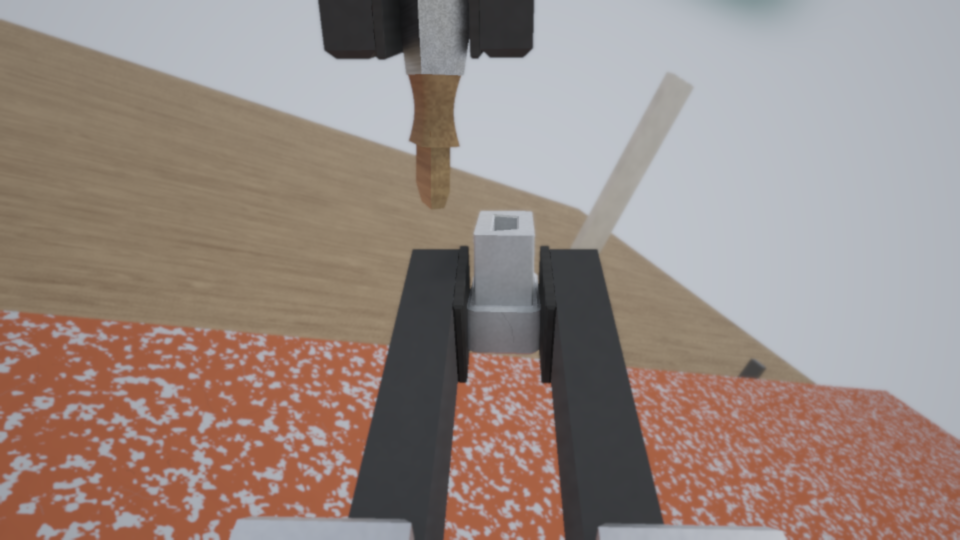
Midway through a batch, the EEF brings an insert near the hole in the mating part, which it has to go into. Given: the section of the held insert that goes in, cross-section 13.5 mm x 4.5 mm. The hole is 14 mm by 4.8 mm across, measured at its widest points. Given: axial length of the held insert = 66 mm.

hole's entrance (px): (505, 222)
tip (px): (433, 205)
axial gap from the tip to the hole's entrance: 2 mm
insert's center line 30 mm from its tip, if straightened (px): (428, 57)
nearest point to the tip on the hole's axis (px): (505, 213)
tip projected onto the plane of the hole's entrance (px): (433, 213)
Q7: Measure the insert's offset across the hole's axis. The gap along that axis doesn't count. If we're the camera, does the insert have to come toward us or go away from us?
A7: toward us
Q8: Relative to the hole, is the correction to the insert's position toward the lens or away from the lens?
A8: Toward the lens
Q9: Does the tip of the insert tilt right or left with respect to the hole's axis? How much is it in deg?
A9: left, 2 degrees
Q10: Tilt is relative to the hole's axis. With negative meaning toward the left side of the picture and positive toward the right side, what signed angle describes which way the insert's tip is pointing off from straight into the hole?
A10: -2°
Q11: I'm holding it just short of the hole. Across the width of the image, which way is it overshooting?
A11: To the left.
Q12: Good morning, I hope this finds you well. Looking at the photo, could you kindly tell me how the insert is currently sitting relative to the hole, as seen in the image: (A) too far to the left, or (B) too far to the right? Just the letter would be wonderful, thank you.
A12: A
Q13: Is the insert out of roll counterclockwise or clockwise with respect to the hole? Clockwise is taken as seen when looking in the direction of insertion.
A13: counterclockwise
